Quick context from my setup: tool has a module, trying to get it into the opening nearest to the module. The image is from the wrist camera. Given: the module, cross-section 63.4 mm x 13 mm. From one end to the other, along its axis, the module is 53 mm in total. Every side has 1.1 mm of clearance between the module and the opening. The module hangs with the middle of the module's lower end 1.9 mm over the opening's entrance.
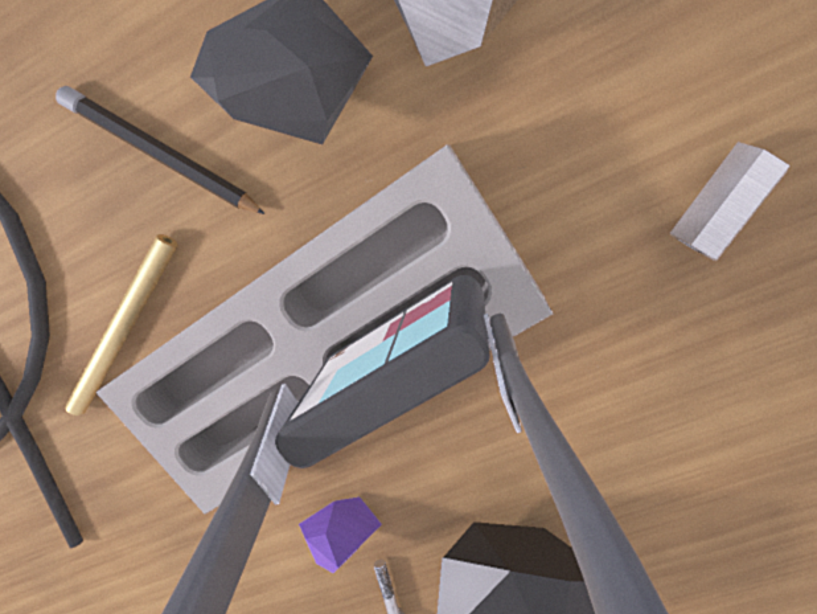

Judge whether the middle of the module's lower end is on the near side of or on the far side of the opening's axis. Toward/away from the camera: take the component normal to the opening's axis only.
Far side
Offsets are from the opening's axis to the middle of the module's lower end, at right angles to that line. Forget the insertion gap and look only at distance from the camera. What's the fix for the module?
Move it toward the camera.
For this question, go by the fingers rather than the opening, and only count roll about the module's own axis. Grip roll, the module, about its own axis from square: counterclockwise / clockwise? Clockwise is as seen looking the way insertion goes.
Counterclockwise
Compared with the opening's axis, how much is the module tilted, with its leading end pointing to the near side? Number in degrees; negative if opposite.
0
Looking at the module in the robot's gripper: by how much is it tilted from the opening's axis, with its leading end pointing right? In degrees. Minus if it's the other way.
0
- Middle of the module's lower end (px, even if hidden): (401, 331)
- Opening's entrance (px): (404, 328)
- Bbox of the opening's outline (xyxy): [318, 260, 495, 389]
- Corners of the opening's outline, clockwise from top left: (318, 357), (471, 260), (495, 297), (343, 389)
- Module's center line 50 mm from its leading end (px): (378, 398)
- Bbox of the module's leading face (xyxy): [331, 279, 478, 379]
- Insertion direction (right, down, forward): [0.09, -0.31, 0.95]
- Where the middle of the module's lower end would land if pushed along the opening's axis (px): (402, 330)
